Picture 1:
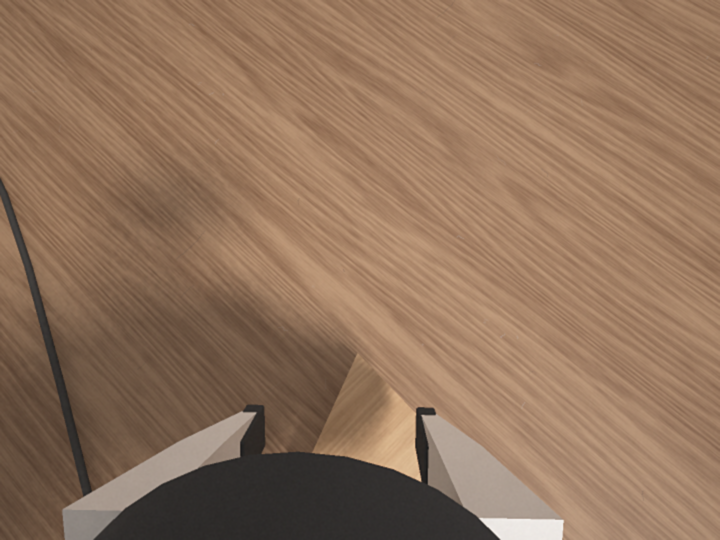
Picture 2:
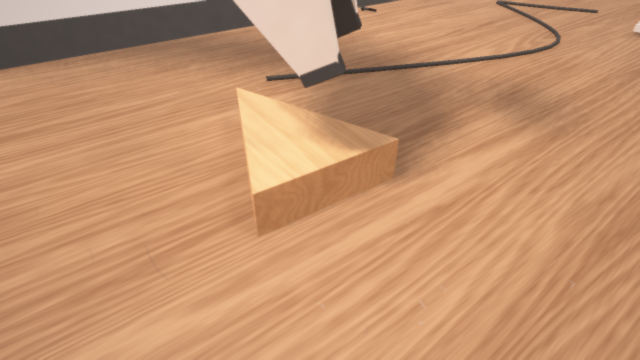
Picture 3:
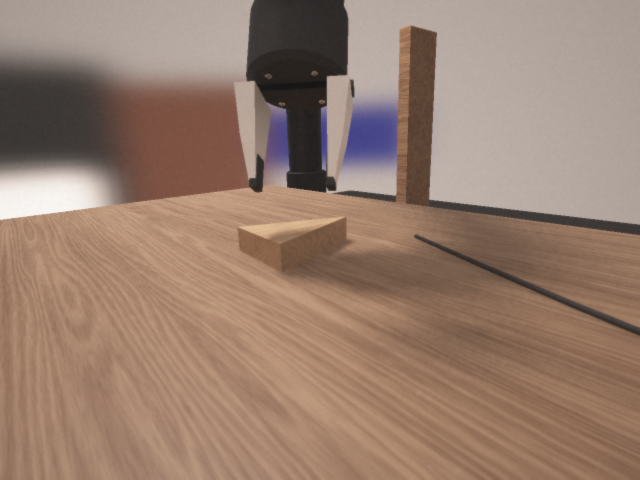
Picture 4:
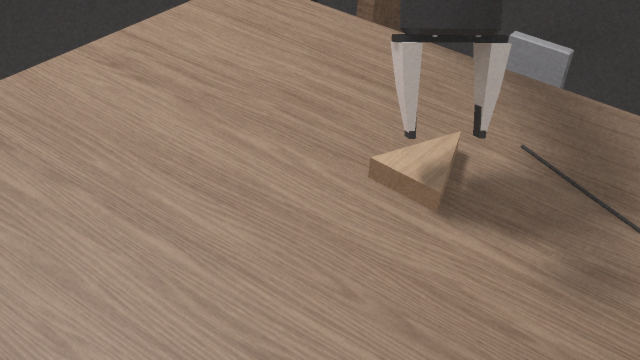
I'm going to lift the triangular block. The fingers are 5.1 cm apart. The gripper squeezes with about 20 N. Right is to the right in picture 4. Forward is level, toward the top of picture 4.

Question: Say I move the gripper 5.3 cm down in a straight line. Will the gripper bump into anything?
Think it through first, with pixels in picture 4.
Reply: Path of the gripper's tip: (444, 137) to (435, 189)
Height above the table: 5.5 cm to 0.2 cm
After 3.3 cm, a finger hits the triangular block at (400, 167).
Answer: Yes
